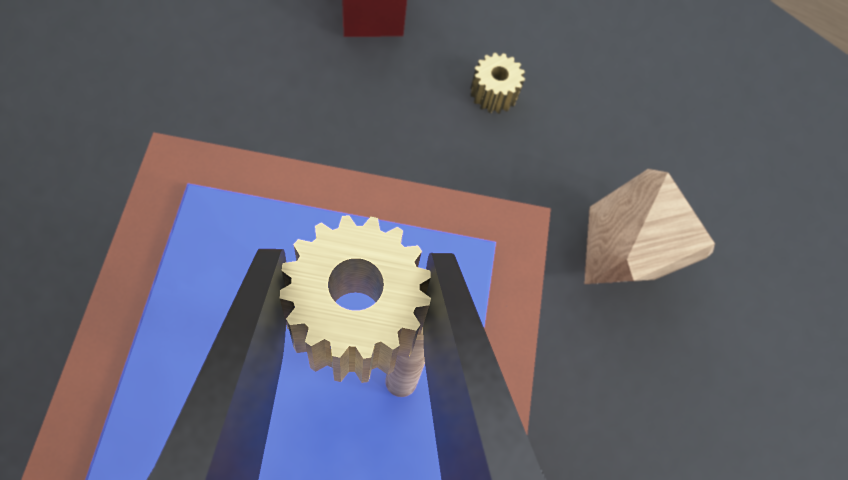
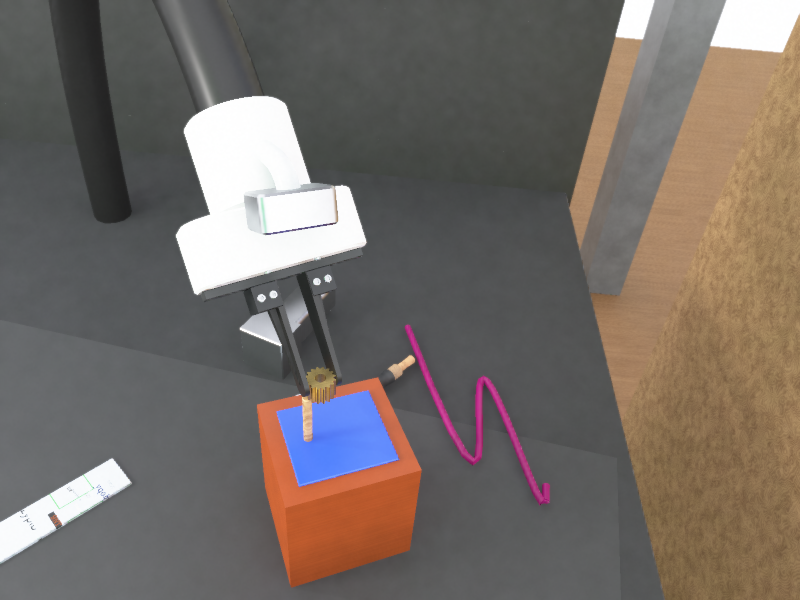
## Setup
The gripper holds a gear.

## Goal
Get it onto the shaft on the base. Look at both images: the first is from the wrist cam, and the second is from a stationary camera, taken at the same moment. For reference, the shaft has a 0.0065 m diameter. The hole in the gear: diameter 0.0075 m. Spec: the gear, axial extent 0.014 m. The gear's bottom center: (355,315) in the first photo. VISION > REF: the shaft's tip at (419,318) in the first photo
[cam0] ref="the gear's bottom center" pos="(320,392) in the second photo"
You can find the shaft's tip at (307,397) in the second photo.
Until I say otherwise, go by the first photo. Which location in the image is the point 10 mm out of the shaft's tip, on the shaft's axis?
(425,296)

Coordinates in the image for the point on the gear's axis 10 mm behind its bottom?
(355,294)

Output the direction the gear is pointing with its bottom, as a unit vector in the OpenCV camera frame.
[-0.09, 0.41, 0.91]

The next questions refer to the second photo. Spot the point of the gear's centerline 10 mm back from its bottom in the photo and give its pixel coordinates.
(320,382)

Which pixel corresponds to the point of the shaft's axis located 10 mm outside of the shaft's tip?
(306,387)

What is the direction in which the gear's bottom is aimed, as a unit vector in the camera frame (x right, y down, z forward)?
[-0.07, 0.77, 0.64]

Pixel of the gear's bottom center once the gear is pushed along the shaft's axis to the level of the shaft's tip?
(320,392)

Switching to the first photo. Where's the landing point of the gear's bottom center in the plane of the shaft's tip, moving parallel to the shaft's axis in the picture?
(355,316)
